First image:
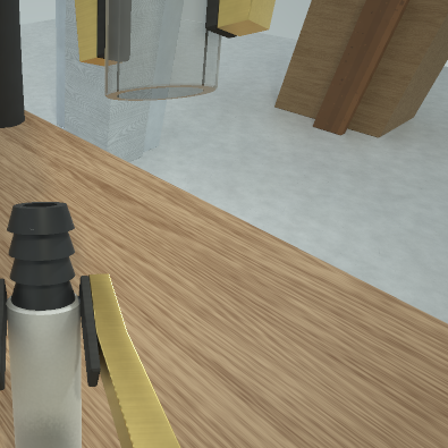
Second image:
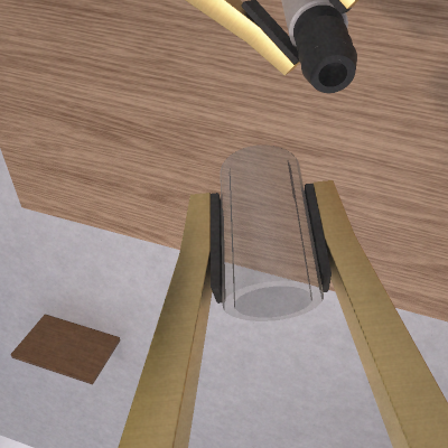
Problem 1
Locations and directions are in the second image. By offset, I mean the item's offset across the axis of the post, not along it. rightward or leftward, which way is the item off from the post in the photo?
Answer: leftward

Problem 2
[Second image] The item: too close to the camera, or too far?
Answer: Too far

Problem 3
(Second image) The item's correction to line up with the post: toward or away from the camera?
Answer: Toward
